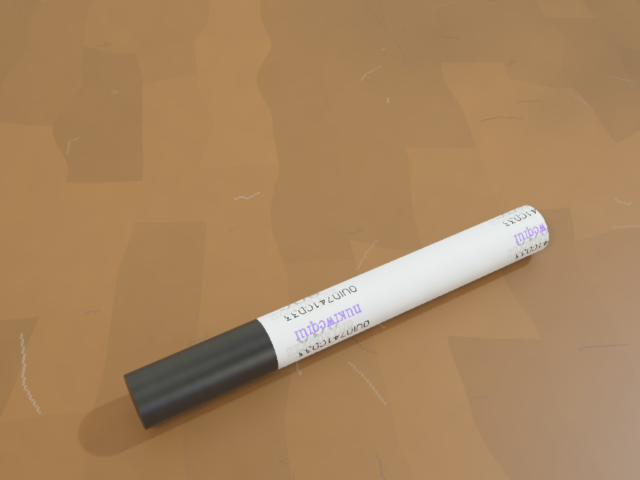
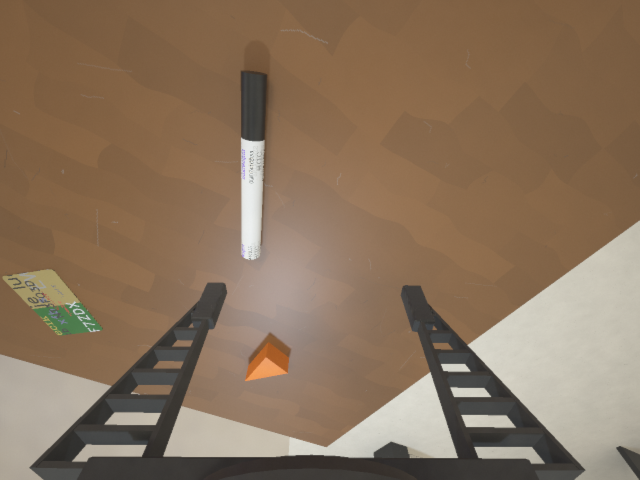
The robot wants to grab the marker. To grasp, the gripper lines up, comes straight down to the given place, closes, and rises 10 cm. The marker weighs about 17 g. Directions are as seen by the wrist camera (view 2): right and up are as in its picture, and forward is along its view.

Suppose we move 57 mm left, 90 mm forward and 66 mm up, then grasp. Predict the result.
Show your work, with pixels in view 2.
Open fingertips: (187, 182) and (293, 184)
Their height above the table: 7 mm
Way in: clear.
The fingers overlap it by 9 mm from their tips.
Width at the pads: 16 mm
Once gripped, the pads press on it about 5° from head-on.
Weight: about 17 g
Center of mass: (252, 178), 5 mm horizontally from the middle of where it's gripped
The pads can hold that.
Answer: It's held firmly, and lifts cleanly.
